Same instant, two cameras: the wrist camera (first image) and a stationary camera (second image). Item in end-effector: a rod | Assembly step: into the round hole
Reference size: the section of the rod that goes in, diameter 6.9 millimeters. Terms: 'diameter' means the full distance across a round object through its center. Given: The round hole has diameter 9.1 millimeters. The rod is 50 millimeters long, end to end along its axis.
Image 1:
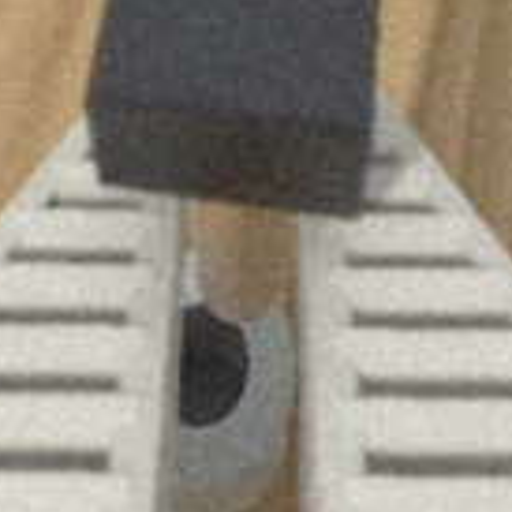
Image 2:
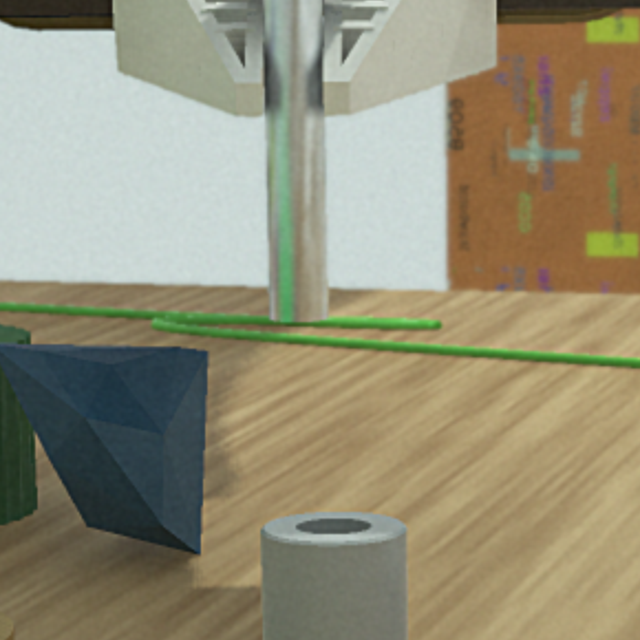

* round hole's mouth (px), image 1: [199, 363]
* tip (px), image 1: [241, 270]
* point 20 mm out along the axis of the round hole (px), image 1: [195, 303]
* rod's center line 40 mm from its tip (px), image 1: [244, 51]
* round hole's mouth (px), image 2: [333, 526]
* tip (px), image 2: [299, 317]
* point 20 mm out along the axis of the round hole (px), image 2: [330, 359]
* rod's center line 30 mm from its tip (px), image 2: [294, 56]
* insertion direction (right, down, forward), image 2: [0.02, 0.98, 0.21]
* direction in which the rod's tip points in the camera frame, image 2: [0.01, 0.97, 0.23]
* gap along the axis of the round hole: 25.1 mm
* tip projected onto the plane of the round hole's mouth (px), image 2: [303, 528]
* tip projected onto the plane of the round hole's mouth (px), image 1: [239, 349]
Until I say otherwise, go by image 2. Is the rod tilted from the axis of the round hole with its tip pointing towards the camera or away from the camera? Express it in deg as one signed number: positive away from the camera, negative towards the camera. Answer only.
+1
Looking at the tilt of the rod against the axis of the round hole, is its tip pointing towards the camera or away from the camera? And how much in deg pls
away, 1°
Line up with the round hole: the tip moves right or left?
right
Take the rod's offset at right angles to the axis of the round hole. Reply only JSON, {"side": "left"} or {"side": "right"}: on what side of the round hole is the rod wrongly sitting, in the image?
{"side": "left"}
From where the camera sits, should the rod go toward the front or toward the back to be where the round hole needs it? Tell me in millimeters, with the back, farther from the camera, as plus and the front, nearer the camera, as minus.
+0.9 mm
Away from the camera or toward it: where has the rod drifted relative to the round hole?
Toward it
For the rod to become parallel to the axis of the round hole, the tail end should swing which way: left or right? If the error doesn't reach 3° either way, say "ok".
ok
